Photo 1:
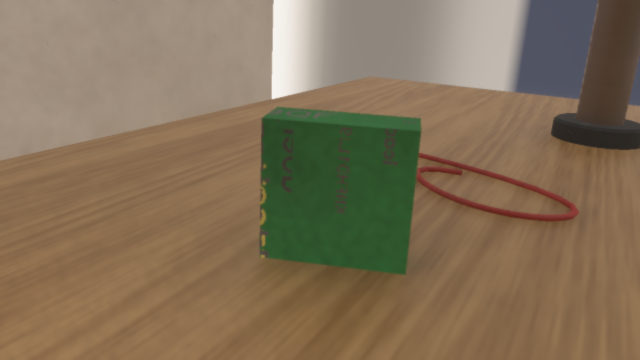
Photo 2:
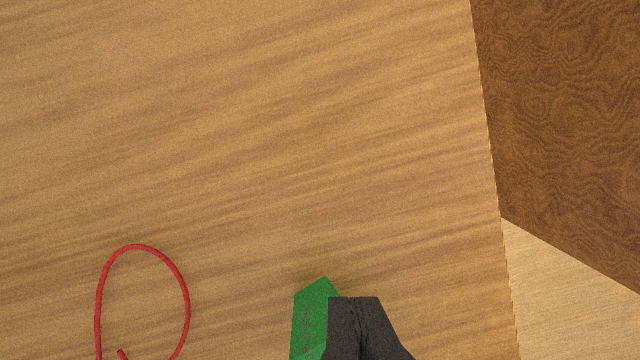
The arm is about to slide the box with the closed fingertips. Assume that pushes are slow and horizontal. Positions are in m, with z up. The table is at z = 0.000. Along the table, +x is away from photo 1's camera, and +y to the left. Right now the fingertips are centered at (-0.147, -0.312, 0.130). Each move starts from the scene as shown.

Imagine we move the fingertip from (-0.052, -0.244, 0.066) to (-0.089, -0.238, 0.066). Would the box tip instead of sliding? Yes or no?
Yes

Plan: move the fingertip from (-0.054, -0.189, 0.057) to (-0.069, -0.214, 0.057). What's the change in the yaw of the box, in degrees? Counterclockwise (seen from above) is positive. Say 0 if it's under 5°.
0

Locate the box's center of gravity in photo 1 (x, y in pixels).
(339, 188)
